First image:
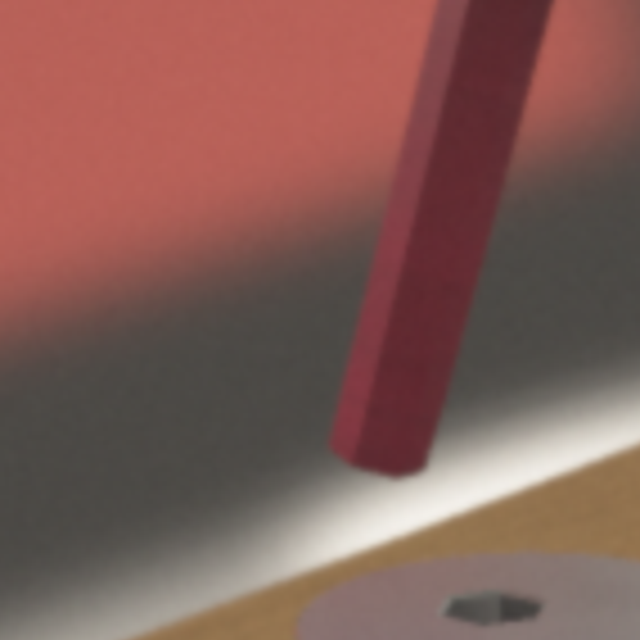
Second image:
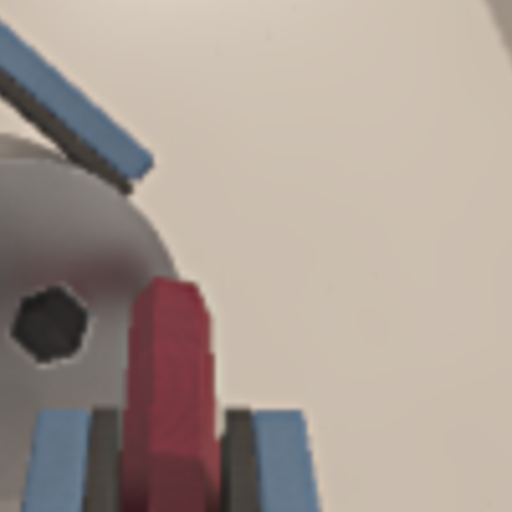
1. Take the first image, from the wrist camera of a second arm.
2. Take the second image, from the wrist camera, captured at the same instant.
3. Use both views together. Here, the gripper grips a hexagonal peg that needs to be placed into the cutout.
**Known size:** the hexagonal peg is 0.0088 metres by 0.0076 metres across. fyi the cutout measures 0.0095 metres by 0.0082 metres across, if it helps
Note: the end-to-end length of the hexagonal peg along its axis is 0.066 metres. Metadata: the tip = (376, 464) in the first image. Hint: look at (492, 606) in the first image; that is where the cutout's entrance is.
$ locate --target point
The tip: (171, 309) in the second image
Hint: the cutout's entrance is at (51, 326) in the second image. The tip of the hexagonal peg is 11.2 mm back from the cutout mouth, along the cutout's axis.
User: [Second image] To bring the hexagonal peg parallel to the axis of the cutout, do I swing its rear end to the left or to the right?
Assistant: right

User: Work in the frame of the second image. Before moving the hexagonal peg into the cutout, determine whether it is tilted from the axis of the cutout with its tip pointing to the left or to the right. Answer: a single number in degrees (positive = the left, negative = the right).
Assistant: -12
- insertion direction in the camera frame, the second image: [-0.24, -0.19, 0.95]

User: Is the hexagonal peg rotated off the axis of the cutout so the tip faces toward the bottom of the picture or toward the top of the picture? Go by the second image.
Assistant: up

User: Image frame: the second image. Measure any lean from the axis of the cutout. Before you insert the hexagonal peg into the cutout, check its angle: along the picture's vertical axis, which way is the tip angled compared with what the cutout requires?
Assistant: Up
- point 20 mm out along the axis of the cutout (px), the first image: (490, 373)
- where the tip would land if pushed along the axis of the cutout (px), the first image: (381, 585)

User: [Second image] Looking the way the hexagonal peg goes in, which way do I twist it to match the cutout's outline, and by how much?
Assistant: Counterclockwise, 17°

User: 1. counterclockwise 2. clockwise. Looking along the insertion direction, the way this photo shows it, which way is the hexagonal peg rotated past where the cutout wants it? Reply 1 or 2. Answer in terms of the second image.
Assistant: 2

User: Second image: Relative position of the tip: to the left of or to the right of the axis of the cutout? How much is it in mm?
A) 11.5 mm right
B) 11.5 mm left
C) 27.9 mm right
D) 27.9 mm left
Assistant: A

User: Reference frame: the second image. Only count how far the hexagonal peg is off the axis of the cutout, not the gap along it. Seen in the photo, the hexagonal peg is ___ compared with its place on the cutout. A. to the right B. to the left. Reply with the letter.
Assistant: A
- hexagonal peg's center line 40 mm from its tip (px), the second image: (170, 489)

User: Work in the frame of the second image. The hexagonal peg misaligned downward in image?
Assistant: No
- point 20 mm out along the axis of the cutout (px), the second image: (79, 366)
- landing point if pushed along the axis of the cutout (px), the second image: (150, 291)
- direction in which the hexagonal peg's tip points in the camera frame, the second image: [-0.02, -0.38, 0.92]
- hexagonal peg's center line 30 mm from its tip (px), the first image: (467, 111)

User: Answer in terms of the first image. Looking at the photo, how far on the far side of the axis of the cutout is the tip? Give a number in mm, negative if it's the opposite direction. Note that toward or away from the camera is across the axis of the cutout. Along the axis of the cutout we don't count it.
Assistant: 6.8

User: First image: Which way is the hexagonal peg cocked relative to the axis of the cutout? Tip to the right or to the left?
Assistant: left

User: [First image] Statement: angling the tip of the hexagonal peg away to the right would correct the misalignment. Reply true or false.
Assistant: true
